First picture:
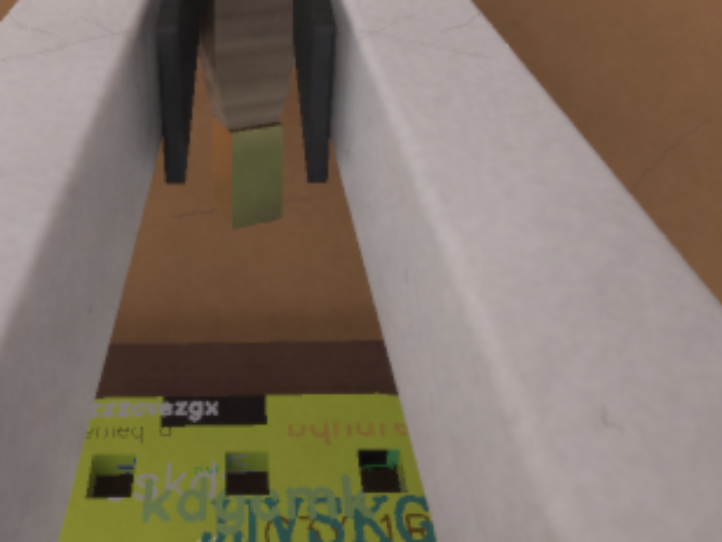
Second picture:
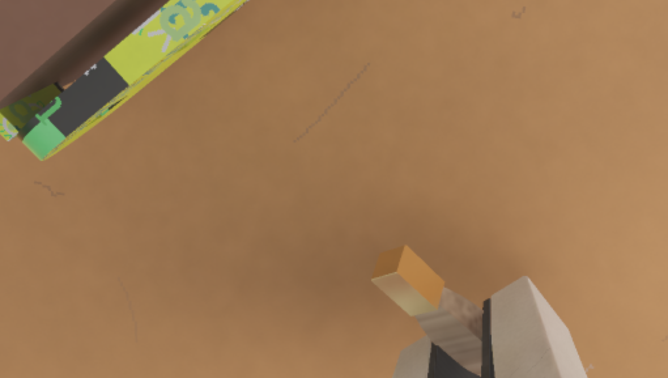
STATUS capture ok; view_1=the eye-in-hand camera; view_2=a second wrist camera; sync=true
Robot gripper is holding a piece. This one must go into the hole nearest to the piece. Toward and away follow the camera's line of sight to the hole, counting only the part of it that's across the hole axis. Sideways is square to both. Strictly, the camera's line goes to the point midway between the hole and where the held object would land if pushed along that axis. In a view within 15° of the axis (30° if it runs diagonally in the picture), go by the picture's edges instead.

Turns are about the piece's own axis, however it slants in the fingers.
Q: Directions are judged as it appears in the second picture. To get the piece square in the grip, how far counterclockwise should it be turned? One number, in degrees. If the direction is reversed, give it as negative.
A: 23
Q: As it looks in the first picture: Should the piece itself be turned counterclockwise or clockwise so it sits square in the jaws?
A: Clockwise
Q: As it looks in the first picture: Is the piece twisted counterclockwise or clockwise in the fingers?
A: Counterclockwise
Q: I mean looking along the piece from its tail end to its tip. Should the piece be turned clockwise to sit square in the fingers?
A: Yes
